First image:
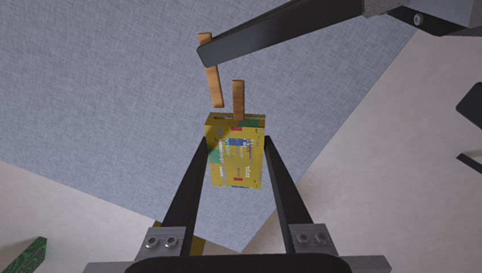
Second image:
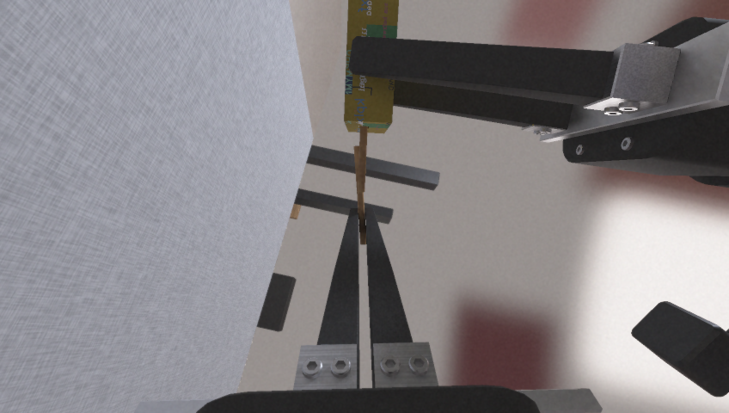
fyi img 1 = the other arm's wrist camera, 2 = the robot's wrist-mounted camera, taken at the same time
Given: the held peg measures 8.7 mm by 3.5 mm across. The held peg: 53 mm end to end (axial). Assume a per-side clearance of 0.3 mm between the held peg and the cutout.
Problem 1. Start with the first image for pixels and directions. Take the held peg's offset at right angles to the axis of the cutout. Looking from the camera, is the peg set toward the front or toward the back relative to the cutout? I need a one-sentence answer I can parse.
It is set toward the back.
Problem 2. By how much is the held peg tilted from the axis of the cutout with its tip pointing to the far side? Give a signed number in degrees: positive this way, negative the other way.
5
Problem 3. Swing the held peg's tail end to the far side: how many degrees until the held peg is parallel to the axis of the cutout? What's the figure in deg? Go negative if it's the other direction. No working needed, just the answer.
5
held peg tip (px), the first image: (219, 106)
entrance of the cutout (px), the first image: (219, 117)
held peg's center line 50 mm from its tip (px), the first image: (205, 38)
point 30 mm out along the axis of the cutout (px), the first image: (216, 80)
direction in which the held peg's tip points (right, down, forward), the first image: [0.10, 0.75, 0.65]
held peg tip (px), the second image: (357, 146)
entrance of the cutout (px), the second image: (363, 130)
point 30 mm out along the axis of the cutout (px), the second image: (361, 188)
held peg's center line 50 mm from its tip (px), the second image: (363, 237)
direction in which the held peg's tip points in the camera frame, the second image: [-0.06, -0.98, -0.20]
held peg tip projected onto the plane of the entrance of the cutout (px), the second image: (357, 130)
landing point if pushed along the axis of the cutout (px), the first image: (219, 115)
